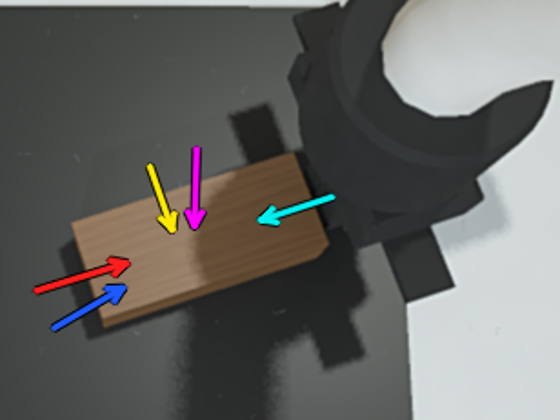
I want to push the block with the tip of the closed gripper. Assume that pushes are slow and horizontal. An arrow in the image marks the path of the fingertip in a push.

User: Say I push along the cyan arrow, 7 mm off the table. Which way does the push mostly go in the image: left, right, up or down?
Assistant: left

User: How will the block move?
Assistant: It slides along with almost no turn.
